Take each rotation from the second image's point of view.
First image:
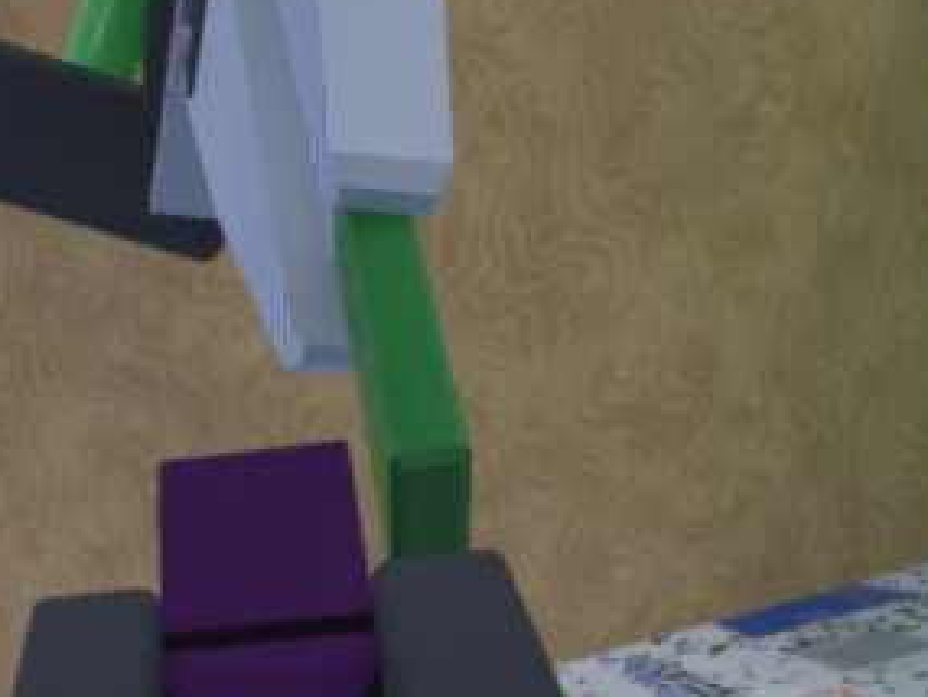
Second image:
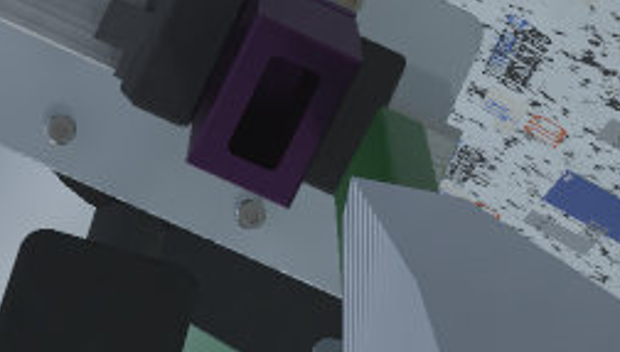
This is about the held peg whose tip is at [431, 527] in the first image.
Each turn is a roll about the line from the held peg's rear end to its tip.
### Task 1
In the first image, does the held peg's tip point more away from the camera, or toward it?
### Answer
toward
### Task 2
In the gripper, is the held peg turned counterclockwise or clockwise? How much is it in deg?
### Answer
clockwise, 14°
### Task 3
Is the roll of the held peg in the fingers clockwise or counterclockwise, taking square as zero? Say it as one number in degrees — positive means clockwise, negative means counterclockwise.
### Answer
14
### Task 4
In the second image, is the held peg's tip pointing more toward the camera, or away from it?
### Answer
away
